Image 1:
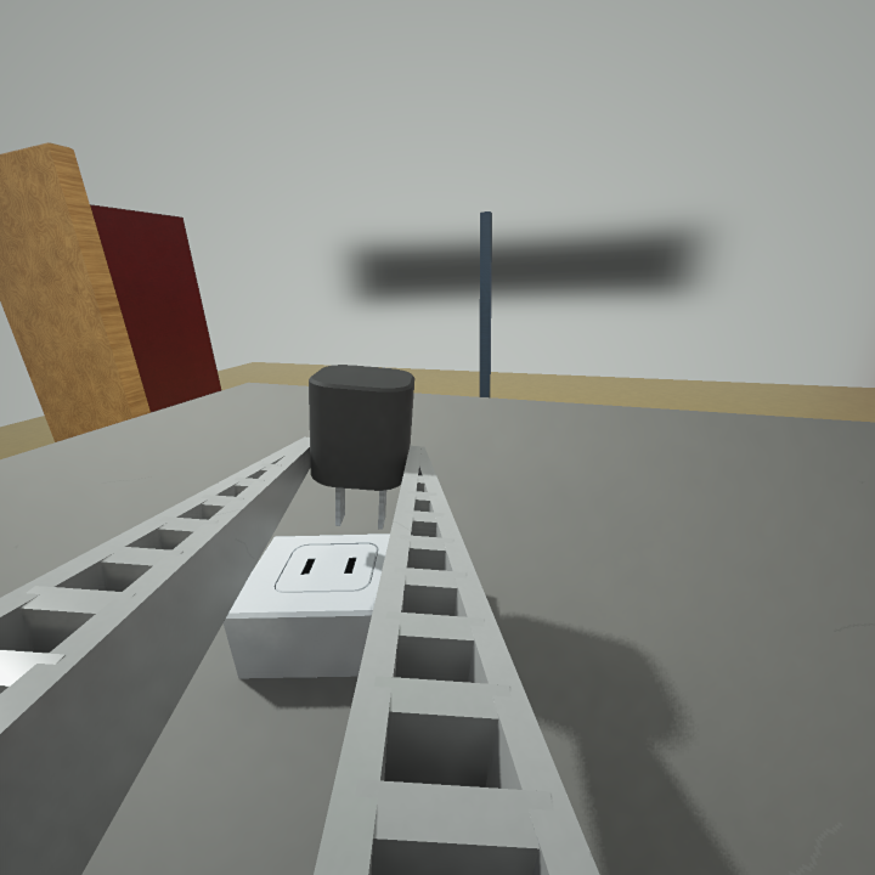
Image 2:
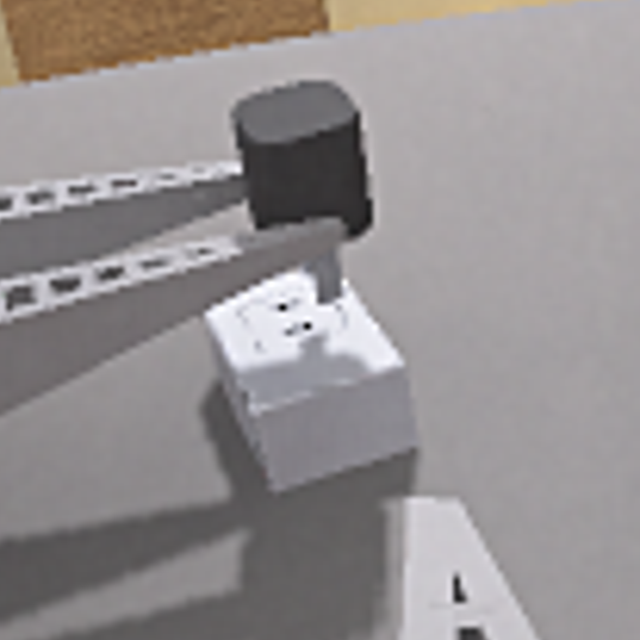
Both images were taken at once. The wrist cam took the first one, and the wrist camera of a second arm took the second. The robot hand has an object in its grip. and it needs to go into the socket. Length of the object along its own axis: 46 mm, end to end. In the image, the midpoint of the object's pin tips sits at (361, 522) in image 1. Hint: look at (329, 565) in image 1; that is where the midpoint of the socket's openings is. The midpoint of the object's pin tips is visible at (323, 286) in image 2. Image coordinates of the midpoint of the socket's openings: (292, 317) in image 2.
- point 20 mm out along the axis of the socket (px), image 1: (320, 507)
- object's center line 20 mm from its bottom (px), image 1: (362, 463)
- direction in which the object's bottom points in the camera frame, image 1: [-0.08, 0.94, 0.34]
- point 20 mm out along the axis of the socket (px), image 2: (276, 242)
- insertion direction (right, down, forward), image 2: [0.14, 0.82, 0.56]
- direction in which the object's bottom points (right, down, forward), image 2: [0.09, 0.76, 0.65]
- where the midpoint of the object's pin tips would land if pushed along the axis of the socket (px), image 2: (330, 325)
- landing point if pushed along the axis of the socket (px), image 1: (364, 550)
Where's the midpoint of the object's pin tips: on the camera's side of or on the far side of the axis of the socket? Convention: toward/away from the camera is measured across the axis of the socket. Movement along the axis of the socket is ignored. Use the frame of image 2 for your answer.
camera's side
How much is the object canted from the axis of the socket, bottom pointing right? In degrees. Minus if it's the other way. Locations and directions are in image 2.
-1
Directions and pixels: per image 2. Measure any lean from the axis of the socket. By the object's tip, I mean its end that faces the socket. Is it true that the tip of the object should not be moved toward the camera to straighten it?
No
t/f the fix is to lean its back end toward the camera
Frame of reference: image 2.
false
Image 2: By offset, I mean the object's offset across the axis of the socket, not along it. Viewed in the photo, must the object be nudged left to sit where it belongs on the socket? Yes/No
Yes
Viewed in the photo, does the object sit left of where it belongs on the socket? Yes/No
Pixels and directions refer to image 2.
No
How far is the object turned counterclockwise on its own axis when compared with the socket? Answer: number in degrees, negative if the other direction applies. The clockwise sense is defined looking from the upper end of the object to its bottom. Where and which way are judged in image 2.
0
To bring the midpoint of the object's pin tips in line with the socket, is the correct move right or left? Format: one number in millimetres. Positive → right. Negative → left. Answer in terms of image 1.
-10.9
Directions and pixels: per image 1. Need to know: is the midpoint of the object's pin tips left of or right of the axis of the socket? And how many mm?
10.9 mm right
